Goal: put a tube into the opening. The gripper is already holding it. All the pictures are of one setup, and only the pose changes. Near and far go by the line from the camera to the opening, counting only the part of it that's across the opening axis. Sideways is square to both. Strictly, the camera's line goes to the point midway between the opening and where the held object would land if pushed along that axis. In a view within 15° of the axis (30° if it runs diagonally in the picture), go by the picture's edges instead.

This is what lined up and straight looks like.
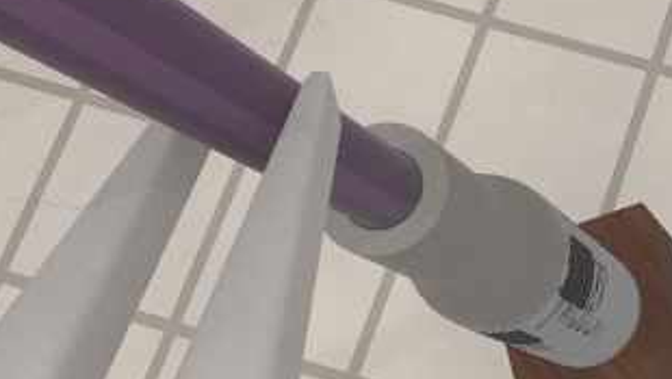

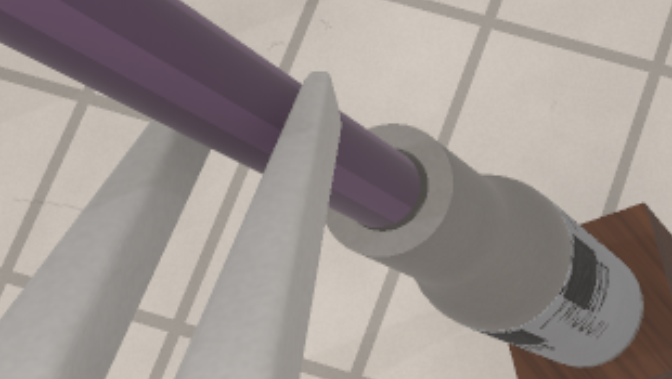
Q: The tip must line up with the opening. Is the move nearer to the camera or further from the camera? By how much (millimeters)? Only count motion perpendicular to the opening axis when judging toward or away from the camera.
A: 0 mm
